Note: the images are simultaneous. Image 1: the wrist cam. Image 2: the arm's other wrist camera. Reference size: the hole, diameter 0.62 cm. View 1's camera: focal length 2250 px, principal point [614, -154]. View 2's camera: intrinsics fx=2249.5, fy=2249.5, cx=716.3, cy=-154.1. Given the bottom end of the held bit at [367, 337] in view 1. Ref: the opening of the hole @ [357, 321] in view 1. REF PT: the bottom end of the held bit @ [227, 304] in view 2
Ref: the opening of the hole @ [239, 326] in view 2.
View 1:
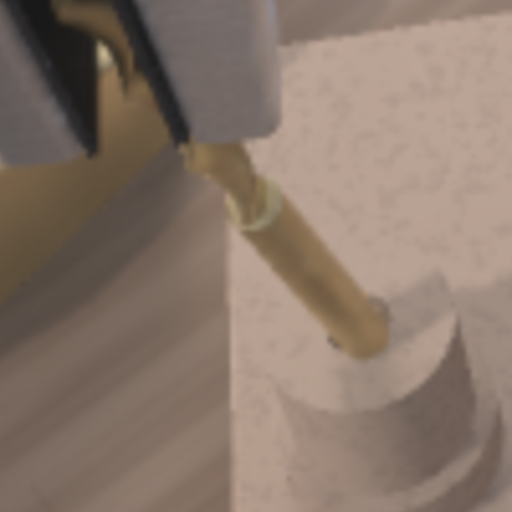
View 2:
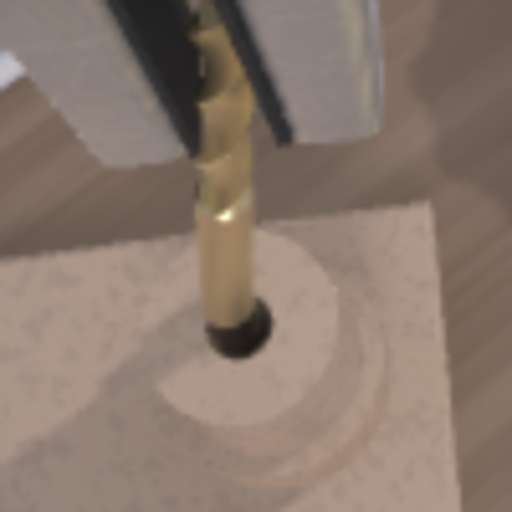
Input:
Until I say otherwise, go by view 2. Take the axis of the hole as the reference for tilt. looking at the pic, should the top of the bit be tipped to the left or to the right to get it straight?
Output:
left
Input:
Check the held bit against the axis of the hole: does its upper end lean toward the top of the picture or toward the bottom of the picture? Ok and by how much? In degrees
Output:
Up, 6°
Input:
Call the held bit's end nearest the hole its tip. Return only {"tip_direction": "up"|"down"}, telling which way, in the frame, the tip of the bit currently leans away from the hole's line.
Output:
{"tip_direction": "down"}
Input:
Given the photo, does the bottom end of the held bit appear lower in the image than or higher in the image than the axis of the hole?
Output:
Higher
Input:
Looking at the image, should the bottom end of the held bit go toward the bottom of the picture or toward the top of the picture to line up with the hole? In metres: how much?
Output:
Down, 0.0019 m
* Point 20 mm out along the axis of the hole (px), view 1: [321, 206]
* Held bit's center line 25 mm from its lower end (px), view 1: [270, 222]
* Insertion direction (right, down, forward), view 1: [0.07, 0.65, 0.75]
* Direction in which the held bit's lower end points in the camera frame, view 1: [0.23, 0.56, 0.80]
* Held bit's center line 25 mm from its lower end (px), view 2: [224, 207]
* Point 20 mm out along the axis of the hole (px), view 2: [195, 275]
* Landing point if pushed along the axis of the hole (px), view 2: [228, 305]
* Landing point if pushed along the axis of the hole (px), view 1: [367, 340]
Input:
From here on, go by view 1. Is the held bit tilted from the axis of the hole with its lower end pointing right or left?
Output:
Right
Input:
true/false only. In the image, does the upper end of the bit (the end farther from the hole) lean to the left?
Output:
true
